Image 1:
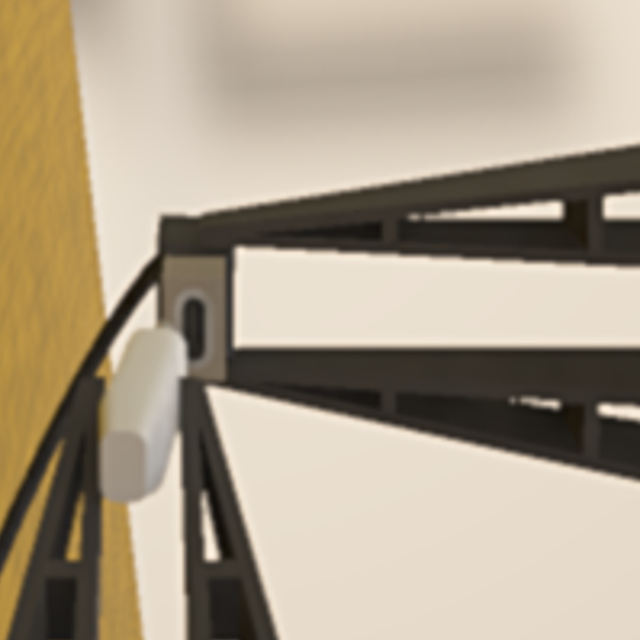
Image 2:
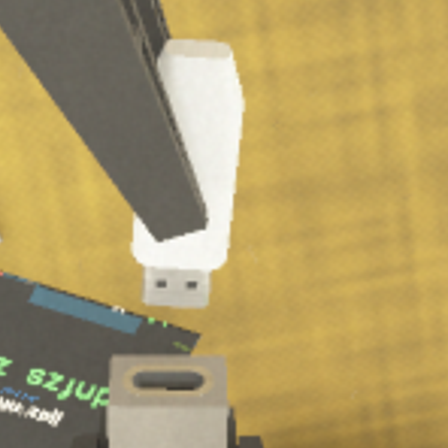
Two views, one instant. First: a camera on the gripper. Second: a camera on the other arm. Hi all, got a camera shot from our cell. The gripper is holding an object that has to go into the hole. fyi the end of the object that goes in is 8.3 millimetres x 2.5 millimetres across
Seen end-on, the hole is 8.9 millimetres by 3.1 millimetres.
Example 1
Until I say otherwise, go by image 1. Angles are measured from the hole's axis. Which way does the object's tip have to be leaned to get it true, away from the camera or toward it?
Toward
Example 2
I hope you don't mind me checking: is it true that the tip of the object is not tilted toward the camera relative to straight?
Yes
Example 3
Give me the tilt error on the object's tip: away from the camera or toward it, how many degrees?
Away from the camera, 4°
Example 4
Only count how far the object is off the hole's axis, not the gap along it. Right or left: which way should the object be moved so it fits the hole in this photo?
right
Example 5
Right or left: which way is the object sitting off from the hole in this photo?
left
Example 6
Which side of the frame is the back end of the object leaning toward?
Left
